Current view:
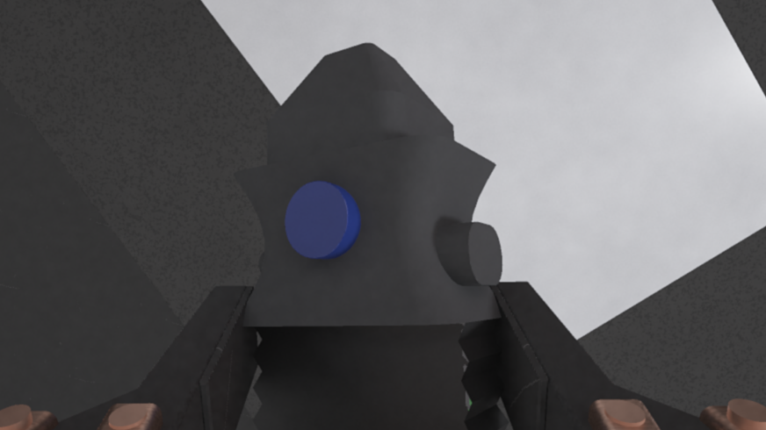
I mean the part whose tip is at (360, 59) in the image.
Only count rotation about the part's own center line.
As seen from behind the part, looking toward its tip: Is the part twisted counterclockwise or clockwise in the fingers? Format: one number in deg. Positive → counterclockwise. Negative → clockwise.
31
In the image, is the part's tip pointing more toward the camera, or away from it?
Away
